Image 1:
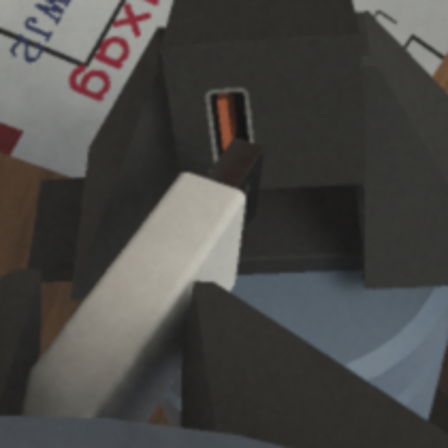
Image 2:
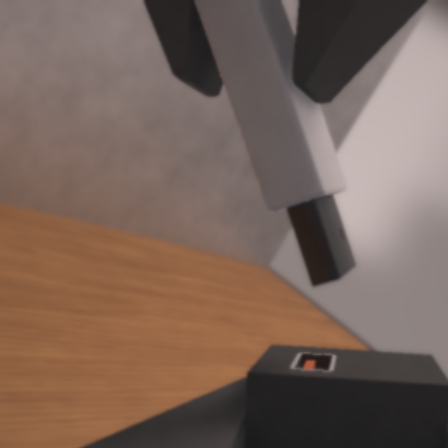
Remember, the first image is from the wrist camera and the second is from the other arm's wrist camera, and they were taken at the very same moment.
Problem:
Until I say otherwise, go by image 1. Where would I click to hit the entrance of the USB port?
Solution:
(231, 130)

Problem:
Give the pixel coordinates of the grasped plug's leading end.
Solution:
(245, 175)

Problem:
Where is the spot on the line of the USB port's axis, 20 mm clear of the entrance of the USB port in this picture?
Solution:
(224, 202)

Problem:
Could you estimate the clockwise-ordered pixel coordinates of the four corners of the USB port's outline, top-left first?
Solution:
(209, 93), (244, 91), (252, 166), (218, 168)

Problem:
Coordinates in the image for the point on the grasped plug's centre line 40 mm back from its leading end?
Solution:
(103, 383)

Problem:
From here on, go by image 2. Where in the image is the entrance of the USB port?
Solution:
(314, 361)

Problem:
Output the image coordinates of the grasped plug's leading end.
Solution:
(335, 276)

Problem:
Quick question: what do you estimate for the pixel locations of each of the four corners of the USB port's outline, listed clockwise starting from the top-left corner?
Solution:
(301, 353), (332, 355), (329, 370), (293, 368)

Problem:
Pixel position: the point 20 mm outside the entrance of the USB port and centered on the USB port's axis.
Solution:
(321, 231)

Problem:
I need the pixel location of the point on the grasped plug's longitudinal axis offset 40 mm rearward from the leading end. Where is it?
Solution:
(252, 31)

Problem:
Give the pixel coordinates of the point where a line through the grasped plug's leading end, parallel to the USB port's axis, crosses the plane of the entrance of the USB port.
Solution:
(331, 362)

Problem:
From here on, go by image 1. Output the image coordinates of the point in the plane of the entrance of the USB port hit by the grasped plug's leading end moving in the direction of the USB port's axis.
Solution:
(248, 130)

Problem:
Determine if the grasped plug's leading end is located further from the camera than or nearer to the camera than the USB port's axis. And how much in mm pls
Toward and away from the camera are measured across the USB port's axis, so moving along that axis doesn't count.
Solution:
0 mm

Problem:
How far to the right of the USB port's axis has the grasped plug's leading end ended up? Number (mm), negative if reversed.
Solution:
3

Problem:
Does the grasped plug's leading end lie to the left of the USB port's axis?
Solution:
no

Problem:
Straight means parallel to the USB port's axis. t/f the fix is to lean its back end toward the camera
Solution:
true

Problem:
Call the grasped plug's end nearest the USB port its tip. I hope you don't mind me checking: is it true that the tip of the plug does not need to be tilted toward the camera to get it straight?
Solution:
Yes

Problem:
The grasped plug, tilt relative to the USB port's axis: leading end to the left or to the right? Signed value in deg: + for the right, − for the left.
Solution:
19.5

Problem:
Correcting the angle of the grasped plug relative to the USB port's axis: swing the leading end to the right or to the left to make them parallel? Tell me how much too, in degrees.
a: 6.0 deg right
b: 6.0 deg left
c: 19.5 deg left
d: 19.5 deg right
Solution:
c

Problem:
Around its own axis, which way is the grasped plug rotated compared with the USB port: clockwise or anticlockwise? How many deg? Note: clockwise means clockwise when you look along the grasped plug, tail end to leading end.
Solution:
clockwise, 12.1 deg

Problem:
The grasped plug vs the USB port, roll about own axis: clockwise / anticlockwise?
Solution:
clockwise

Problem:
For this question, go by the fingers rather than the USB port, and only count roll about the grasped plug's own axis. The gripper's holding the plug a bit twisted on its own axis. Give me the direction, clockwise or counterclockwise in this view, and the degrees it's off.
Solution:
Counterclockwise, 3.0°

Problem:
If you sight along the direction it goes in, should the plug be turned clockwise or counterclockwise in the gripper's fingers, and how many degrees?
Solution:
Clockwise, 3.0 degrees

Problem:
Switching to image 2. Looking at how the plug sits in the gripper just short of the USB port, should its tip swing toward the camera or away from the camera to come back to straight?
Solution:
Its tip should swing 3.4° toward the camera.

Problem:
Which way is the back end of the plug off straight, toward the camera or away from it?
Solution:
Toward the camera, by 3.4°.
